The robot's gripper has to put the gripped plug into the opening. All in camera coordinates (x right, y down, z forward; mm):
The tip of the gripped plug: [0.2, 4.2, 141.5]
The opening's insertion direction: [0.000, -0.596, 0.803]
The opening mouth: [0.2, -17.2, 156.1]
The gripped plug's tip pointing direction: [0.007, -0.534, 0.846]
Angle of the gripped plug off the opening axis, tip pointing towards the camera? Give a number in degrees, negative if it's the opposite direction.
-4
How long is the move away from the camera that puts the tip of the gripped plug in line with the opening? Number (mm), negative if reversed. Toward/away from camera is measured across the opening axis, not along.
-8.5
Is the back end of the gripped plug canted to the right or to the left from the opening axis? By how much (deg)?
0 degrees
